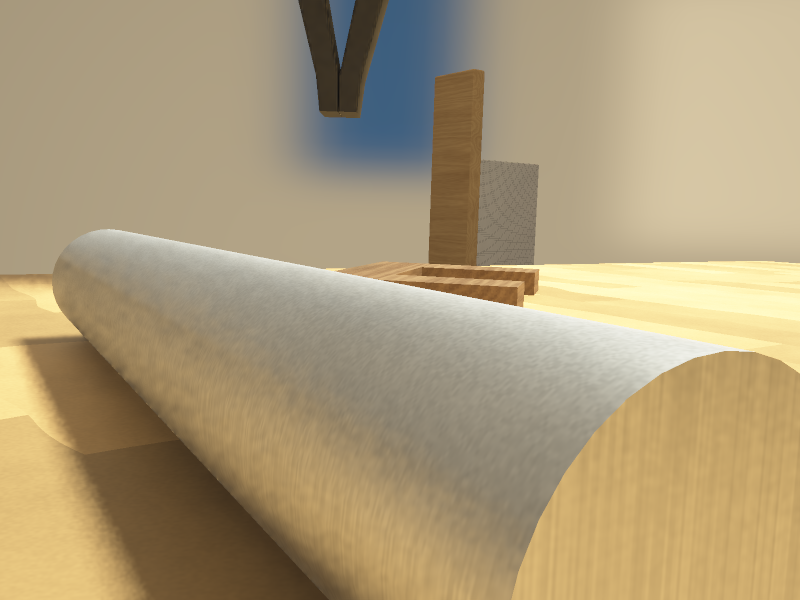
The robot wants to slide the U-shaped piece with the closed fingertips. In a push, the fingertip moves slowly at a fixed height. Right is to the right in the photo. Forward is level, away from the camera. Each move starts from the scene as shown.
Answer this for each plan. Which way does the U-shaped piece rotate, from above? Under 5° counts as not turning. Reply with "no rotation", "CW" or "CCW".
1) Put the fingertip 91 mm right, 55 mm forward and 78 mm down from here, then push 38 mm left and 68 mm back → no rotation
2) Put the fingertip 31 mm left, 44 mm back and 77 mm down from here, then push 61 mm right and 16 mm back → CCW
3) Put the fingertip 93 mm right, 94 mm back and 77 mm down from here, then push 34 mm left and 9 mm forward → CW
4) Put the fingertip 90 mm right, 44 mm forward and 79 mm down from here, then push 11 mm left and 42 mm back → CW
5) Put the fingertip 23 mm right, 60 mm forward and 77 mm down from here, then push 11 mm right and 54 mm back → no rotation
